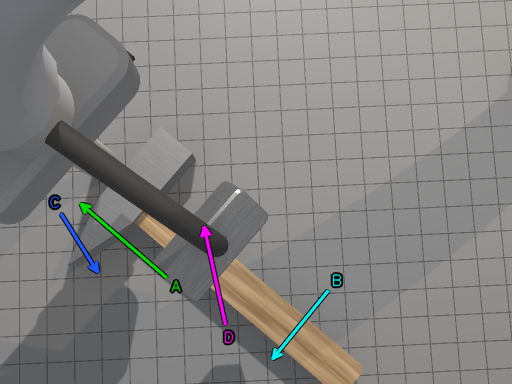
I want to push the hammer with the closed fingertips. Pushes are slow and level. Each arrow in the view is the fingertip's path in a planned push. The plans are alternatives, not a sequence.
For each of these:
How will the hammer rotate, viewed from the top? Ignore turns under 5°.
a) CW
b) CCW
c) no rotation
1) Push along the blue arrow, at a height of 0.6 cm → b
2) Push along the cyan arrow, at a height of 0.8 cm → a
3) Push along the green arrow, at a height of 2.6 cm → a
